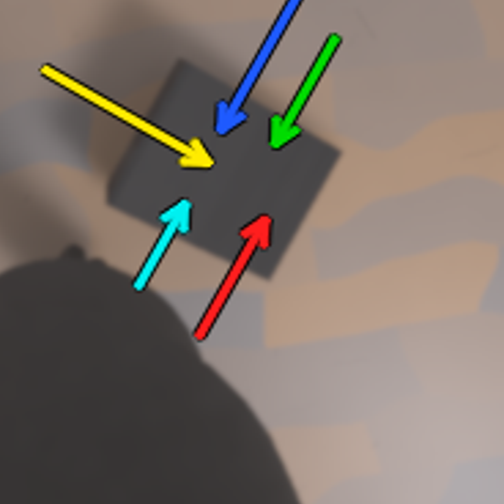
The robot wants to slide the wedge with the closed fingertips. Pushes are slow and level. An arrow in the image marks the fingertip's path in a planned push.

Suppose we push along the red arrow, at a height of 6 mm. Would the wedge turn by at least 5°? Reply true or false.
true
